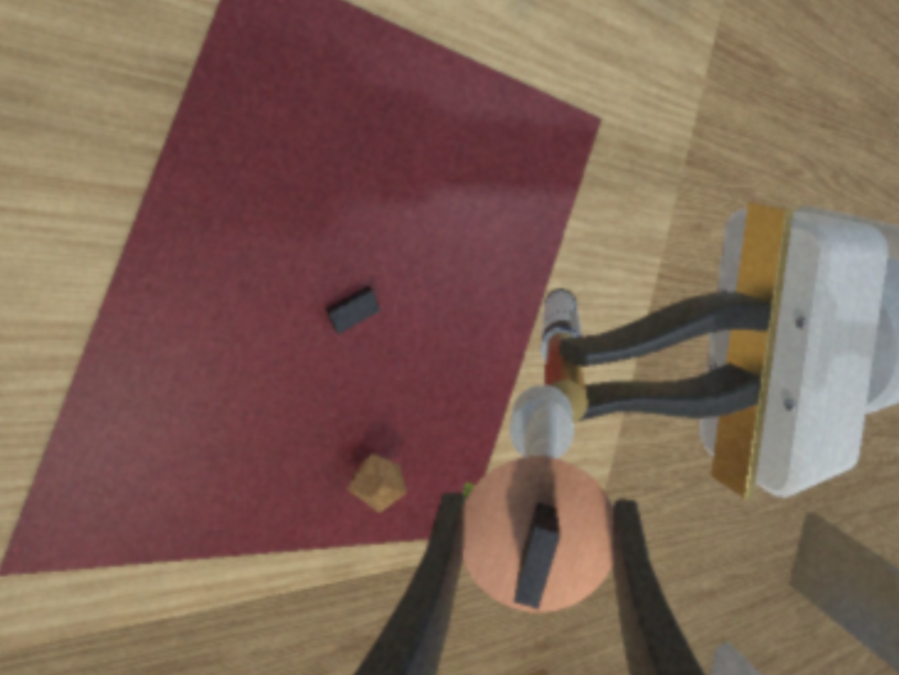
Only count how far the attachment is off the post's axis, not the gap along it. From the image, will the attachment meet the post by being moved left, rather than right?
No
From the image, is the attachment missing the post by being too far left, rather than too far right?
Yes
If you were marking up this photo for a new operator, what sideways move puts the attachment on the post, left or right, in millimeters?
Right, 6.7 mm
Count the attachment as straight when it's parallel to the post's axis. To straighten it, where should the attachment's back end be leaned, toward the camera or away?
It should be leaned toward the camera.
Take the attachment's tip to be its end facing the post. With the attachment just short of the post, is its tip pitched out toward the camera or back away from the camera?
Out toward the camera
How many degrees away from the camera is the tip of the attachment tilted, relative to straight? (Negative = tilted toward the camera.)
-5°
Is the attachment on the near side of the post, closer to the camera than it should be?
No
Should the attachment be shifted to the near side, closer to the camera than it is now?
Yes
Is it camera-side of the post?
No.
